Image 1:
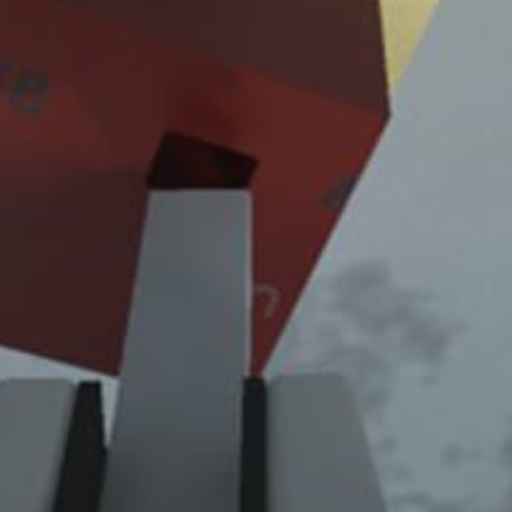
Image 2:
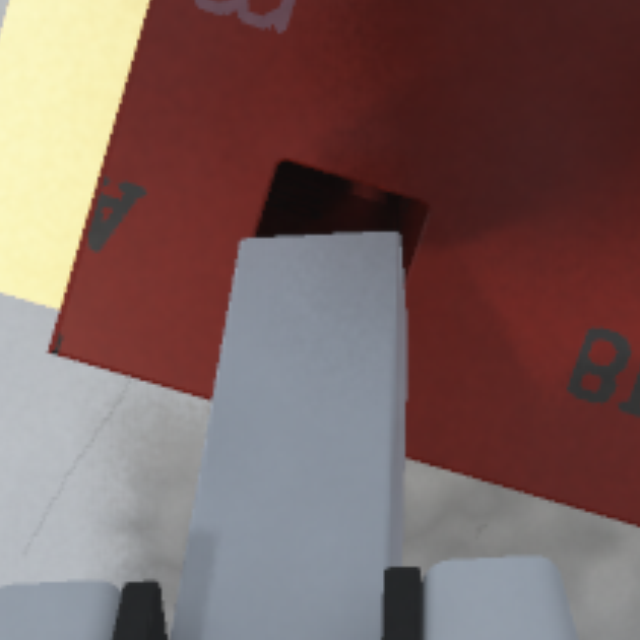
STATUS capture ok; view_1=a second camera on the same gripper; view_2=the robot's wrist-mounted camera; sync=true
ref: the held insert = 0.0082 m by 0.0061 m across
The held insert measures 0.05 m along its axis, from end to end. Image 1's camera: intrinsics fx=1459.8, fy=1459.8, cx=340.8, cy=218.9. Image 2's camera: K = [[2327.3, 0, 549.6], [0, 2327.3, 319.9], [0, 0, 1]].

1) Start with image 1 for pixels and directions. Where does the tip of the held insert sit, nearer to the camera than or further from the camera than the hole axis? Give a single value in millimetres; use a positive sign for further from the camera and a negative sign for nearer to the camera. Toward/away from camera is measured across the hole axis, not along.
-0.6

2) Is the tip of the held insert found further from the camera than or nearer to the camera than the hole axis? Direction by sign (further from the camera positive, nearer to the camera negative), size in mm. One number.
-0.6

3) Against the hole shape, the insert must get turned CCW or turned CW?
CW

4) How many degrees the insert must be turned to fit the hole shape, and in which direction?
21° clockwise

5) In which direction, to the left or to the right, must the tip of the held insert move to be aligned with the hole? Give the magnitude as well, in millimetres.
left, 0.4 mm

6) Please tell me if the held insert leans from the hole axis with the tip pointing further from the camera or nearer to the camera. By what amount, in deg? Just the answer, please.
further, 10°

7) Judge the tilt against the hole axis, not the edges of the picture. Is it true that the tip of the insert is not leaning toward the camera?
Yes
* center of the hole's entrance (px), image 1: (201, 173)
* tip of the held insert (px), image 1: (201, 221)
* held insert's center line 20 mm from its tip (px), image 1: (190, 349)
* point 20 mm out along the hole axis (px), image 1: (186, 322)
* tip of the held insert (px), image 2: (324, 285)
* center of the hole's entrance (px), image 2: (337, 237)
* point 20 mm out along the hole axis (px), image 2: (324, 347)
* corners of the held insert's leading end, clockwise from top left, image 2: (239, 236), (400, 227), (408, 334), (250, 342)
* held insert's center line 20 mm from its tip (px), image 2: (305, 484)
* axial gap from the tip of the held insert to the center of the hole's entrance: 7.7 mm
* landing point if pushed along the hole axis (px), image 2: (329, 246)
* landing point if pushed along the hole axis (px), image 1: (206, 169)
